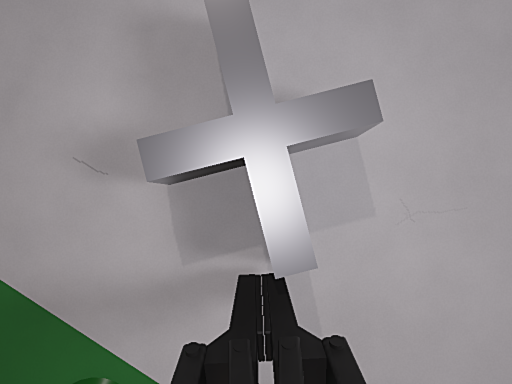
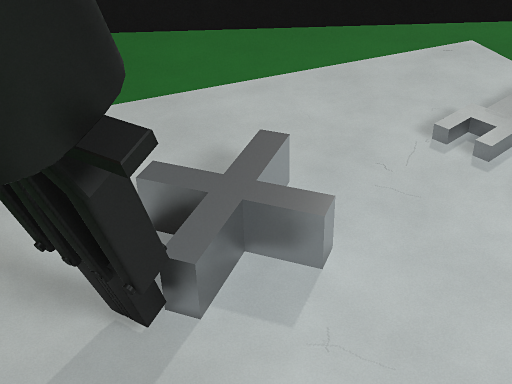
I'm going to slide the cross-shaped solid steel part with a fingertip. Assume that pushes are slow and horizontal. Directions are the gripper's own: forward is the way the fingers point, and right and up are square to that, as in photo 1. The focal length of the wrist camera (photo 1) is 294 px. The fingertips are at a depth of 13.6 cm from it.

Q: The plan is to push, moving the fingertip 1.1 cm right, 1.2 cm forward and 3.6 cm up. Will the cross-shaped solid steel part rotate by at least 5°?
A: Yes

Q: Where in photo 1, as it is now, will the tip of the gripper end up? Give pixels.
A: [281, 203]

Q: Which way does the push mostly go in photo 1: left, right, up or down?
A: up

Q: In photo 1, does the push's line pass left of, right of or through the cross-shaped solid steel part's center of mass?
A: Right of it

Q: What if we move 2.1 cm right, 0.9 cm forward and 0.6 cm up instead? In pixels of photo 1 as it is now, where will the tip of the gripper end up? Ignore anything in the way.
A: [302, 260]
